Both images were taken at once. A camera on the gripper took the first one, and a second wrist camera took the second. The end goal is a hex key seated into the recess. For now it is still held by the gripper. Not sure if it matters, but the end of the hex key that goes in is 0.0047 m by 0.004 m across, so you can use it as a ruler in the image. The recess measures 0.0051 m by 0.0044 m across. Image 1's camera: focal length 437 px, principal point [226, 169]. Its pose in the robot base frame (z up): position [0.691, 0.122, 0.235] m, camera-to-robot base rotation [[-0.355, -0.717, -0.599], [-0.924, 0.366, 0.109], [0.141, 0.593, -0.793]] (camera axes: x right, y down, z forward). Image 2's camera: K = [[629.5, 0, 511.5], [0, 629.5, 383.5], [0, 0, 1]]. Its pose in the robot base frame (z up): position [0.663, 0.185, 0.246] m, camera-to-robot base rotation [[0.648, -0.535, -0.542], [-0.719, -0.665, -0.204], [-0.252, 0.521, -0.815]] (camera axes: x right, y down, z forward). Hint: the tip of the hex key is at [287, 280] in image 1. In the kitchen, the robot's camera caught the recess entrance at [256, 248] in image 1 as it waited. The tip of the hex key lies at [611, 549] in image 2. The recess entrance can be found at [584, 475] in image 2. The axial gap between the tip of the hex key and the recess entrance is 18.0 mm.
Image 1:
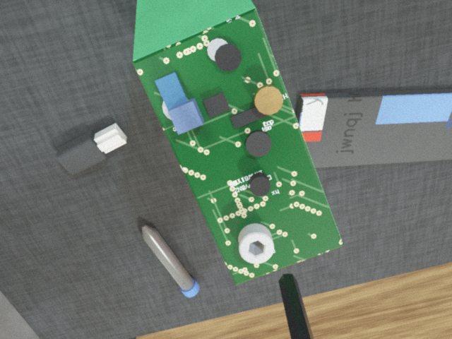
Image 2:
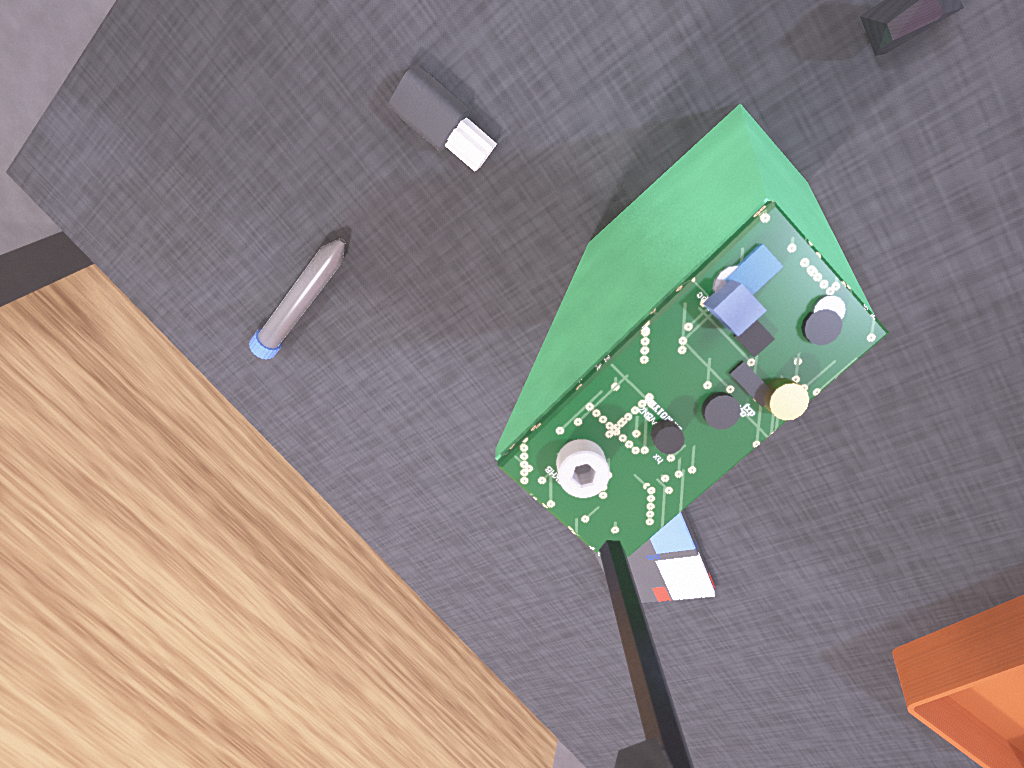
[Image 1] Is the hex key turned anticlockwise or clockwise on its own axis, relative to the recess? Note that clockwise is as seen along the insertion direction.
clockwise

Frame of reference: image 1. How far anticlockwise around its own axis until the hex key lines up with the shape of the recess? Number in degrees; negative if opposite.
20

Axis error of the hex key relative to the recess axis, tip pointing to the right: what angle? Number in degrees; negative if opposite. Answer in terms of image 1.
0
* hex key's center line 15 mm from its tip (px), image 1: [296, 316]
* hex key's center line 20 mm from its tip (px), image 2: [632, 623]
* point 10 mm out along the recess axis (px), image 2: [590, 498]
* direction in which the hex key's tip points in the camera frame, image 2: [0.00, -0.29, 0.96]
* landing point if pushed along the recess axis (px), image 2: [598, 501]
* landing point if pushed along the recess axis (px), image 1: [279, 247]
